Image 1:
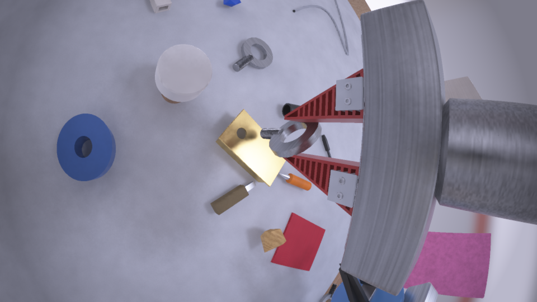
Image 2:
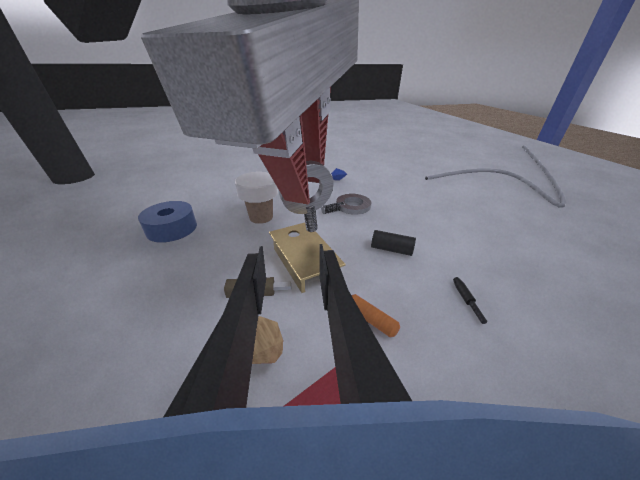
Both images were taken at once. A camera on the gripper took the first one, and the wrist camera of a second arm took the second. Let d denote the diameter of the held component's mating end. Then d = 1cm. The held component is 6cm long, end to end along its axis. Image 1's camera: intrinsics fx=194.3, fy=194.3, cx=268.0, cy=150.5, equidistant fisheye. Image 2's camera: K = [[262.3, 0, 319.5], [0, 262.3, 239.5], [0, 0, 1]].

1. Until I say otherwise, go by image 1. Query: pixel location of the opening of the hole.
(241, 133)

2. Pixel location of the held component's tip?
(264, 133)

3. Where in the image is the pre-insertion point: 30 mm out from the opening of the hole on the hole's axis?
(260, 127)

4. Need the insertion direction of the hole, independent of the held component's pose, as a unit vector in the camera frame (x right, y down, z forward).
[-0.60, 0.08, 0.80]

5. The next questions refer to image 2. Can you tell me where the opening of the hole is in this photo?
(293, 233)

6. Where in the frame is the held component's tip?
(311, 228)

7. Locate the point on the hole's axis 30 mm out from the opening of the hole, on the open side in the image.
(292, 203)

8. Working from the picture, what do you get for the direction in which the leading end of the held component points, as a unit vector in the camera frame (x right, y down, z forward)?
[0.07, 0.70, 0.71]

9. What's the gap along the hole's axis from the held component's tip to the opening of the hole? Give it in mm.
10.0 mm

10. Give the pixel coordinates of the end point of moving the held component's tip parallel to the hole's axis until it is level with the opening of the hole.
(311, 238)

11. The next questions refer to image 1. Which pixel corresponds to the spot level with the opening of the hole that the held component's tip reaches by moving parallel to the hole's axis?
(258, 135)

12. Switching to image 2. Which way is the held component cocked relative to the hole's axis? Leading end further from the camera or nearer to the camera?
further

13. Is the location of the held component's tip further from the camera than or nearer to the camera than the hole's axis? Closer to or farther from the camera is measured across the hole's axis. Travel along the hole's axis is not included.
nearer

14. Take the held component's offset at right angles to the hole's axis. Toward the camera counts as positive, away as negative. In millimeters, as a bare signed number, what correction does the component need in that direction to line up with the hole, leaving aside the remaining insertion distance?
-8.0

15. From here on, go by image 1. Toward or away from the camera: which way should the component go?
Toward the camera

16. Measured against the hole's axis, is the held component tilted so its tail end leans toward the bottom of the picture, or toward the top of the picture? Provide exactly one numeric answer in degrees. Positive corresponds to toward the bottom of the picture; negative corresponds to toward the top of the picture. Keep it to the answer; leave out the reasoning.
10

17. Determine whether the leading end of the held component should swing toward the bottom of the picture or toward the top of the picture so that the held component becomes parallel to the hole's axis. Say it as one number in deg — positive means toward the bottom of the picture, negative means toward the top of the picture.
10
